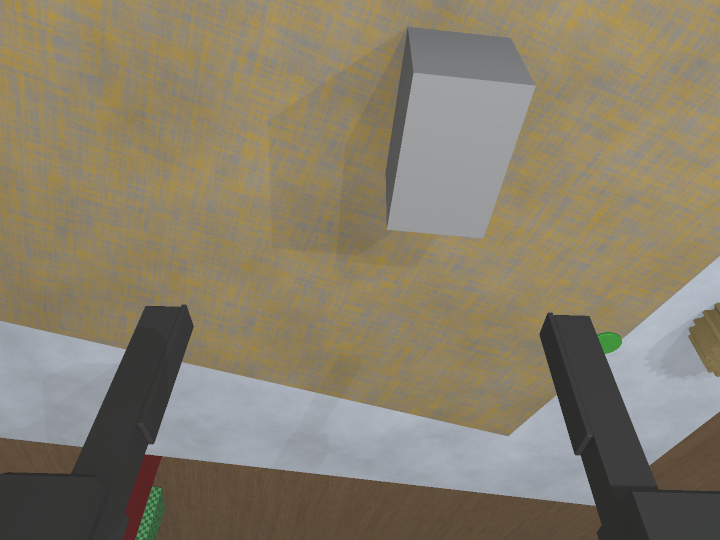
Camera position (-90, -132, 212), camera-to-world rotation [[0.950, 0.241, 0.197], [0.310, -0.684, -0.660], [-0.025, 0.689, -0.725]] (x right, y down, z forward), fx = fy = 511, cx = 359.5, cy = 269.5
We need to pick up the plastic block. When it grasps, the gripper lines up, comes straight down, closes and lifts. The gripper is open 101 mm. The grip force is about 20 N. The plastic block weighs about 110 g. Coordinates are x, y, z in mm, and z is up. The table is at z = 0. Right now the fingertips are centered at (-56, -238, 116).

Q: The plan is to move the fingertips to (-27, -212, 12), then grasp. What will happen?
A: It's held firmly, and lifts cleanly.

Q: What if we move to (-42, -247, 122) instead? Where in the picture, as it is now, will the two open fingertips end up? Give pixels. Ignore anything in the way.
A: (229, 362) and (572, 370)

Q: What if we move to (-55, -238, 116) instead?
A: (191, 315) and (543, 323)

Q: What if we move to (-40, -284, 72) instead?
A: (247, 313) and (490, 319)

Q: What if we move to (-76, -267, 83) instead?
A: (151, 285) and (428, 291)
